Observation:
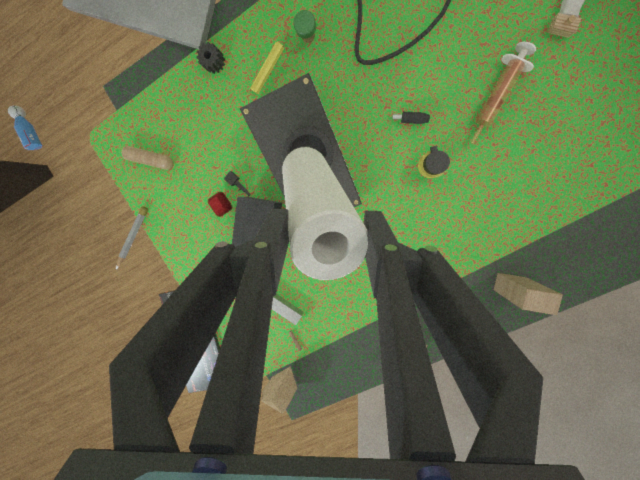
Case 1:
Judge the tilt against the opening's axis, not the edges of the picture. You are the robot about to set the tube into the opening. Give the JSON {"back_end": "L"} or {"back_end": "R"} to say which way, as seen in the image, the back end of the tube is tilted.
{"back_end": "R"}

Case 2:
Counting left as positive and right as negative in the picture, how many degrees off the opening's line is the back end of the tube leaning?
-8°

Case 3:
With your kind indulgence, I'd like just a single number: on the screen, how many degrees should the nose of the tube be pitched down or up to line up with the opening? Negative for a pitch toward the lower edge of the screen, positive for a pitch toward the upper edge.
-5°

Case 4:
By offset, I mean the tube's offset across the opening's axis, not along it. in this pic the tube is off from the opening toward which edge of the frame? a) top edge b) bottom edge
b
